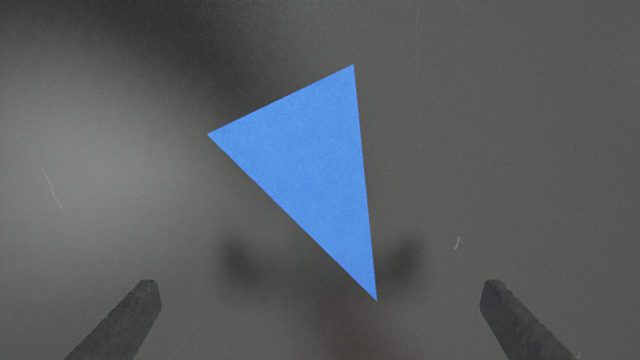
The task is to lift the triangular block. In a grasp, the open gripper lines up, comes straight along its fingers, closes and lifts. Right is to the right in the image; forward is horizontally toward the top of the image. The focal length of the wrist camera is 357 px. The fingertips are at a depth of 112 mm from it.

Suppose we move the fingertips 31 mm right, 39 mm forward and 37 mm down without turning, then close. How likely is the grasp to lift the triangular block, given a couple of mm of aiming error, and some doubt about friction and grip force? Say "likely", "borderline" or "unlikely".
unlikely

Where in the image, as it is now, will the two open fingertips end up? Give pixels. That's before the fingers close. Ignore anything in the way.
(273, 173) and (515, 173)

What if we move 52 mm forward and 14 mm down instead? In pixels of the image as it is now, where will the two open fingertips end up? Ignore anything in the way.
(177, 134) and (463, 133)

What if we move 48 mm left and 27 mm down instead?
(67, 272) and (327, 272)

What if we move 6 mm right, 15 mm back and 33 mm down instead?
(211, 306) and (460, 306)
